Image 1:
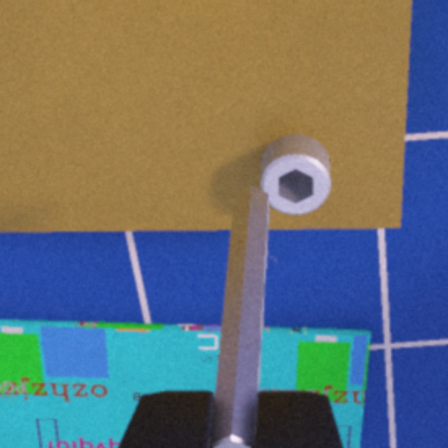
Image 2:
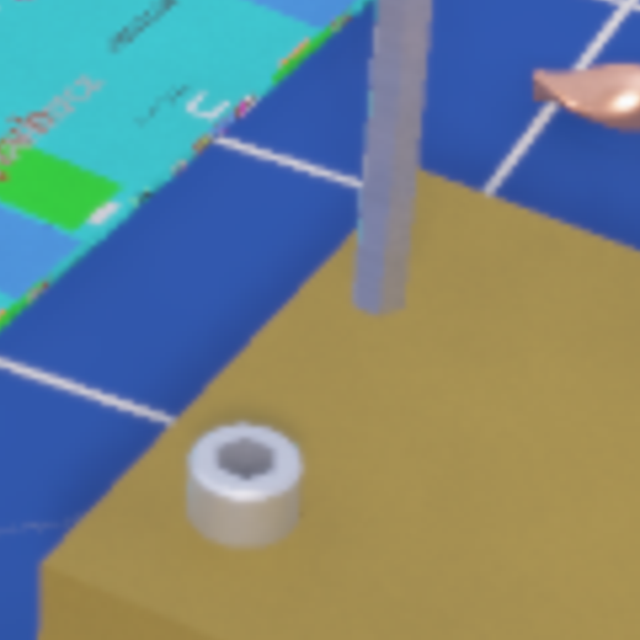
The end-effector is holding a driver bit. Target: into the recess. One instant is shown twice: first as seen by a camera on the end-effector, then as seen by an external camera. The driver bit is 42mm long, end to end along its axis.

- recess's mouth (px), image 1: (295, 186)
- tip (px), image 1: (252, 200)
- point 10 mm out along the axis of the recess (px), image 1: (295, 229)
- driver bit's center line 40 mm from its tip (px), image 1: (233, 438)
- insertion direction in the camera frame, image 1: [-0.02, -0.66, 0.76]
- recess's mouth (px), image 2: (246, 458)
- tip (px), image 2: (378, 301)
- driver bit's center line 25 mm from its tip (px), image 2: (401, 35)
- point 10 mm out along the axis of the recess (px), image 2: (252, 360)
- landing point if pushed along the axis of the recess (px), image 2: (365, 460)
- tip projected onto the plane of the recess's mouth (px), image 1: (255, 131)
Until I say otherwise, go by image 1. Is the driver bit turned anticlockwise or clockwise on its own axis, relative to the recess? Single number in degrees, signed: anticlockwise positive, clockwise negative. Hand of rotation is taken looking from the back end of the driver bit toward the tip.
0
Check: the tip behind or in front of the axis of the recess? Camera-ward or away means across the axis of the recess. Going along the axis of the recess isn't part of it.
in front
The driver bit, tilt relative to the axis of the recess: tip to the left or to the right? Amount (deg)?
right, 1°
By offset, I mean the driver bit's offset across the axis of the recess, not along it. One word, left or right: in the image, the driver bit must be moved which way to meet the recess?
right
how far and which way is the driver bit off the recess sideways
5.3 mm left
